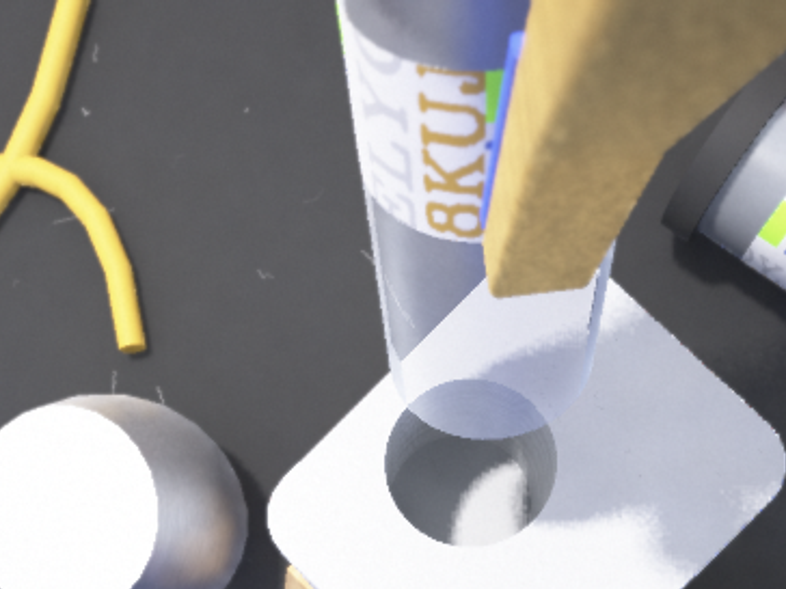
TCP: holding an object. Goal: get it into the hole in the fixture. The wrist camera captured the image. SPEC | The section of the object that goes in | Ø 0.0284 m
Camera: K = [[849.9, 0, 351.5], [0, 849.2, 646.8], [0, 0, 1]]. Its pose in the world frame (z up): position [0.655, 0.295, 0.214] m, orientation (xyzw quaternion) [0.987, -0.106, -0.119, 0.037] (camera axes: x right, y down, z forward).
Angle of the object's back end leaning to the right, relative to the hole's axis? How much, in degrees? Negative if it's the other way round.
-8
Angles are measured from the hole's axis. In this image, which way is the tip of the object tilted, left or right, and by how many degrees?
Right, 8 degrees
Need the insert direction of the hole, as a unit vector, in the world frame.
[-0.19, -0.12, -0.97]
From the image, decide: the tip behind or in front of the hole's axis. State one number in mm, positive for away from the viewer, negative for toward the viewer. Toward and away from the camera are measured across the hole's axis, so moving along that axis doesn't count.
9
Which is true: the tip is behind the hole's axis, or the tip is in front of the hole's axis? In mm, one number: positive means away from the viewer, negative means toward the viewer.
9
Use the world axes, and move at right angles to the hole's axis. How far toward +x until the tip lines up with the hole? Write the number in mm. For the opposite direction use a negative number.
-3
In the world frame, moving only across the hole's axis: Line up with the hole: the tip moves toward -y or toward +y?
-y
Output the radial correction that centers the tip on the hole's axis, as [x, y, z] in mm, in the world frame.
[-2.8, -8.0, 1.6]
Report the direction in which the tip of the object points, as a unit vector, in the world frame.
[-0.16, -0.42, -0.89]
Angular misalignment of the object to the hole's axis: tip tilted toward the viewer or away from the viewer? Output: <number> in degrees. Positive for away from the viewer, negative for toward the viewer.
-16
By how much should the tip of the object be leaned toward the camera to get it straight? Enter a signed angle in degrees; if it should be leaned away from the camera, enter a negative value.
-16°
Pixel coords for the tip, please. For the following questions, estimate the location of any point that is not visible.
[489, 359]
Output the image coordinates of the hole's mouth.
[470, 462]
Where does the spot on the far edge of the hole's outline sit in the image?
[490, 380]
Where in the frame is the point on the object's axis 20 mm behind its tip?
[492, 248]
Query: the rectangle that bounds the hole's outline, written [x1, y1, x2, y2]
[385, 379, 556, 546]
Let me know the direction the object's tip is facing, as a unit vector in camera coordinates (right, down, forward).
[0.14, 0.36, 0.92]
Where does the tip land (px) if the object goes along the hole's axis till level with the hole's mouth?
[477, 412]
